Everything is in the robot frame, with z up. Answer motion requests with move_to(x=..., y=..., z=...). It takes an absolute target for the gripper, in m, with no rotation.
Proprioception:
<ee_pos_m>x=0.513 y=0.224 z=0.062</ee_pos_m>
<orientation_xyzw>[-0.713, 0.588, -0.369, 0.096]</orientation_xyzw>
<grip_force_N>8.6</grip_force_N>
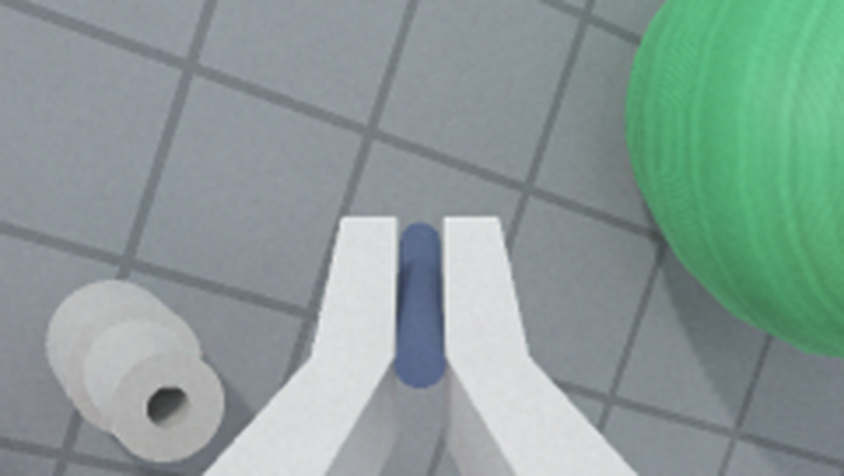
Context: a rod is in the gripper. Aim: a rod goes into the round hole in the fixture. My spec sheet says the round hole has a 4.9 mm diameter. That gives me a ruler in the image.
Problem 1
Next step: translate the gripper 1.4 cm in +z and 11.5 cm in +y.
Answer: move_to(x=0.513, y=0.339, z=0.076)
